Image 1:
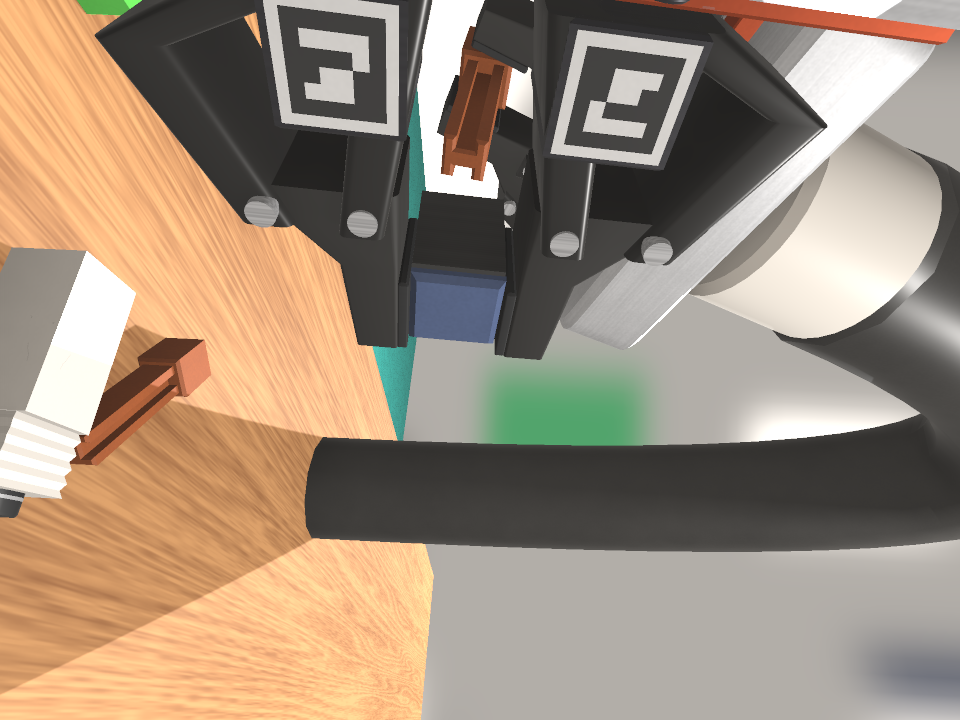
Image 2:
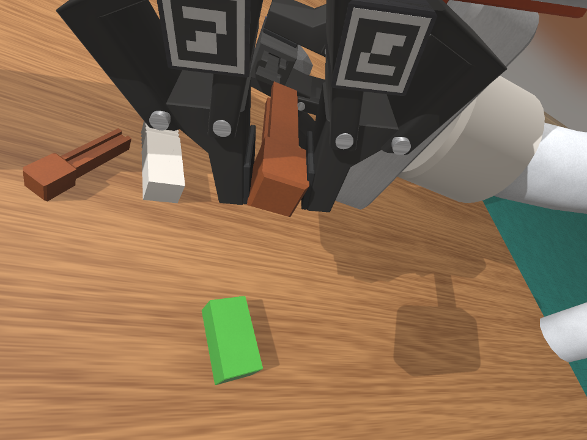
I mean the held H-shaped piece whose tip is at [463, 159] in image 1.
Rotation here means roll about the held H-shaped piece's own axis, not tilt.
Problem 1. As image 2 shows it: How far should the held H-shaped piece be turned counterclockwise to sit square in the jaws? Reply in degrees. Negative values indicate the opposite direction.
+16
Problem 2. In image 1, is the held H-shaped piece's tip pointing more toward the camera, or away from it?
Toward
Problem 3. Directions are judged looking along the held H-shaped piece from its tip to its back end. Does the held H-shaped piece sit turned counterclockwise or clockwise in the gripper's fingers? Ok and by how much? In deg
16° counterclockwise
